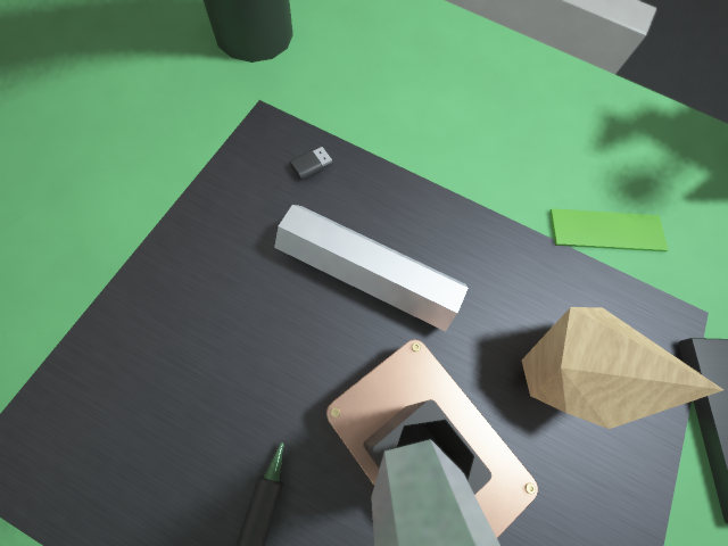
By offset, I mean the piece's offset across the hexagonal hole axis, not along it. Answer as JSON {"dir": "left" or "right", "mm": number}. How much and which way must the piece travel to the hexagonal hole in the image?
{"dir": "right", "mm": 8}
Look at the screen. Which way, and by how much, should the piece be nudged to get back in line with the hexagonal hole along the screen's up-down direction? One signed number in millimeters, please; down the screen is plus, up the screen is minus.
-7 mm
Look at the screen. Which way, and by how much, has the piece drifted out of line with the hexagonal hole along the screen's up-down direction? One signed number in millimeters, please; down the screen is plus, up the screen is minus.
+7 mm
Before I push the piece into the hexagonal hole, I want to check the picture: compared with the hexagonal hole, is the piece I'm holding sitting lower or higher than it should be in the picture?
lower
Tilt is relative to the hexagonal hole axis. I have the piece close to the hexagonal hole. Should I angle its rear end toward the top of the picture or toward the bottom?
Top
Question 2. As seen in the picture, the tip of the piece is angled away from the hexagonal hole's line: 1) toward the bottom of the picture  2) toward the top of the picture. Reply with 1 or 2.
2
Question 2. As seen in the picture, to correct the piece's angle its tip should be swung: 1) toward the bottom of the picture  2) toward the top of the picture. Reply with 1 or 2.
1
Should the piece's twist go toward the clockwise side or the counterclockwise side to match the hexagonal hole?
clockwise
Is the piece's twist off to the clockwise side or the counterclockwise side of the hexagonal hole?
counterclockwise
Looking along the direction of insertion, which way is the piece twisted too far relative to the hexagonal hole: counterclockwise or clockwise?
counterclockwise
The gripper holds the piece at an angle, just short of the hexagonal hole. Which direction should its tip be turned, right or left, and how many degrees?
Left, 2 degrees
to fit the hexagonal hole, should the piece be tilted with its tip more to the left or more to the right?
left
